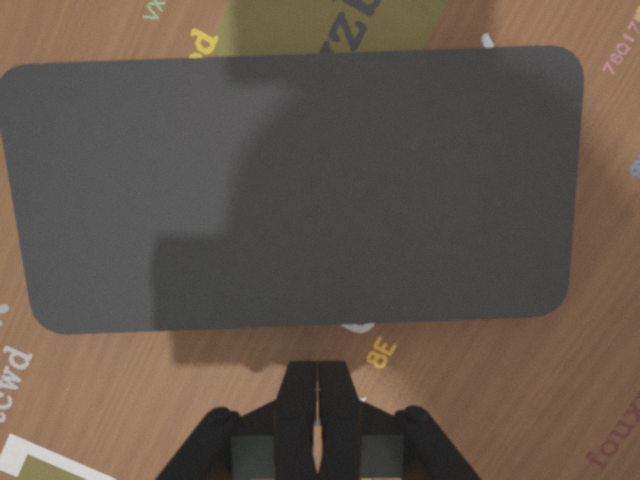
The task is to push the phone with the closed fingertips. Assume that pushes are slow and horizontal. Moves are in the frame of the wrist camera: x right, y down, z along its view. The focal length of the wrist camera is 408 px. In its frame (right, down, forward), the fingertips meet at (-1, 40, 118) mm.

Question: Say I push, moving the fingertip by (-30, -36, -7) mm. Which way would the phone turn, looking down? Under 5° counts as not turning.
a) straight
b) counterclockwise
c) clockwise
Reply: c

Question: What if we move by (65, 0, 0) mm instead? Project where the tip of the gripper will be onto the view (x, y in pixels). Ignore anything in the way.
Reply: (540, 377)

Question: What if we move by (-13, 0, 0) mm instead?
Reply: (271, 377)
